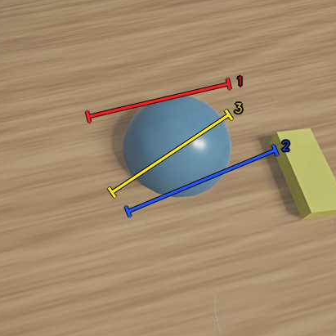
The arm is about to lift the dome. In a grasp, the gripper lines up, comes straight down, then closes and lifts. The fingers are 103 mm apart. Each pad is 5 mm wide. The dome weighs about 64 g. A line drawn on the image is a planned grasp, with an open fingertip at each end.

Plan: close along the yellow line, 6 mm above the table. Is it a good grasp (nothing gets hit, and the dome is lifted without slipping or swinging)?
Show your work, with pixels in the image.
Open fingertips: [111, 192] and [228, 114]
Way in: clear.
The fingers overlap it by 31 mm from their tips.
Width at the pads: 73 mm
Once gripped, the pads press on it about 15° from head-on.
Weight: about 64 g
Center of mass: [178, 137], 4 mm horizontally from the middle of where it's gripped
The pads can hold that.
Answer: Yes
